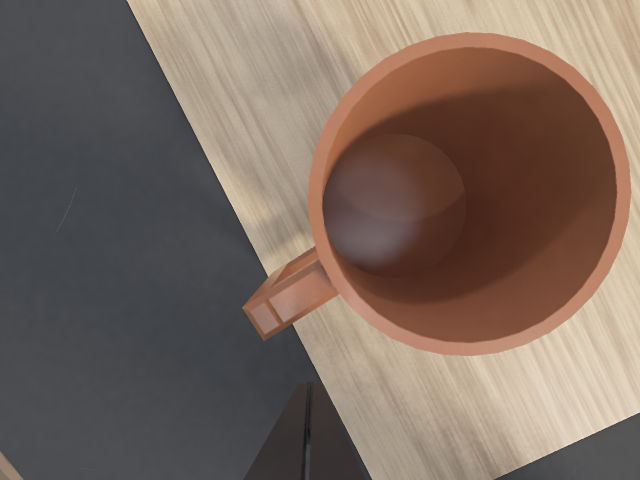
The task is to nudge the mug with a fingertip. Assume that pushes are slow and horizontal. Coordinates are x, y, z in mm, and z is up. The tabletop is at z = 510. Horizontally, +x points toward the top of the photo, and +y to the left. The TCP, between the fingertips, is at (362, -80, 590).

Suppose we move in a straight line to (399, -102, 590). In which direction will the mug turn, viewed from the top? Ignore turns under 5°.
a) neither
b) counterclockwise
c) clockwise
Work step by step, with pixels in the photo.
The push goes from (310, 389) to (380, 275).
In the photo, it goes mostly up.
The center of mass is at (400, 212). Projected to the push's height, it's at (423, 212).
The push's line passes through the center of mass.
Pushing up, through the center of mass, slides it with almost no turn.
Answer: a

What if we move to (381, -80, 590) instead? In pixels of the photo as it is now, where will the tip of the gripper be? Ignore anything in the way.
(310, 332)
